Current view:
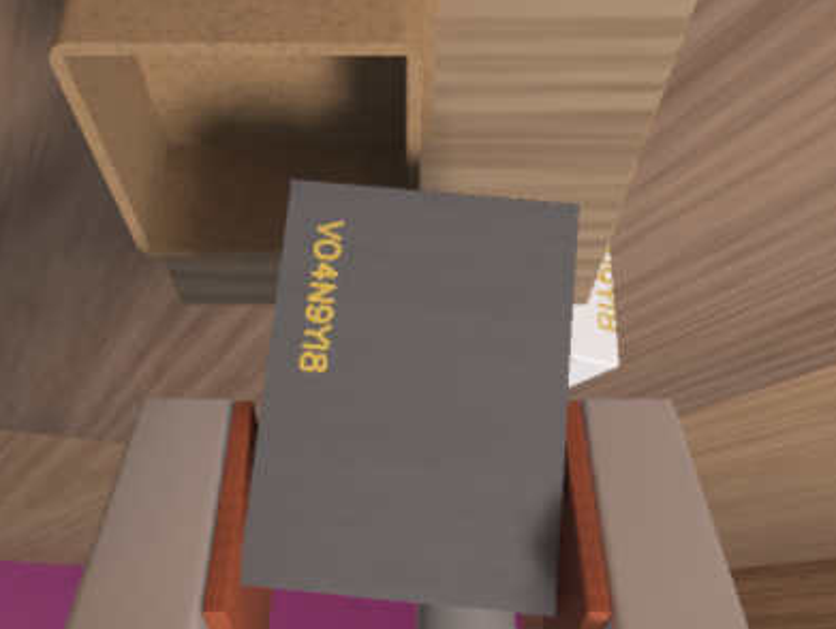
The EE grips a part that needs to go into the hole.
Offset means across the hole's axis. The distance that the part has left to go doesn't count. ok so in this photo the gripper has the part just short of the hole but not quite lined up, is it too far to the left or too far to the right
too far to the right
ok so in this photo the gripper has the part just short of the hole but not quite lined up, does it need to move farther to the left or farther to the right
farther to the left
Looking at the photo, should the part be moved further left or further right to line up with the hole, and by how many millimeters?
Further left, 18 mm
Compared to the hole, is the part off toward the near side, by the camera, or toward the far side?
Toward the far side, 3 mm.
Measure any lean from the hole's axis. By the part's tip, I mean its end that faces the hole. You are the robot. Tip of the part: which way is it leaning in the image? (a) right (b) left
a
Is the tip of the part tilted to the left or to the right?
The tip is tilted to the right.
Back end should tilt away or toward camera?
toward
